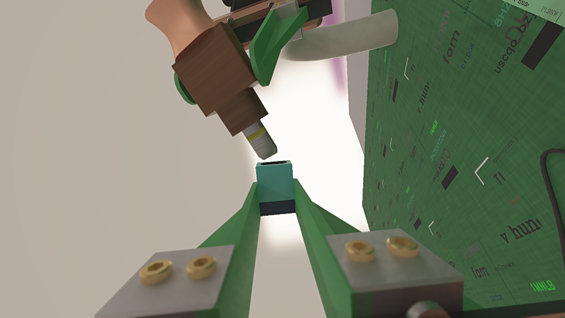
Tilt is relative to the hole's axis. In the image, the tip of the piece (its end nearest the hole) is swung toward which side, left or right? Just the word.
right
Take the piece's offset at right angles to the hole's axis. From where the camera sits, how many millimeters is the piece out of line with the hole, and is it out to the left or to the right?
1 mm, to the left
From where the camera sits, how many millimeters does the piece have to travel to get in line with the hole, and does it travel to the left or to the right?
1 mm, to the right
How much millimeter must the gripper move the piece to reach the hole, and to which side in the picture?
1 mm to the right
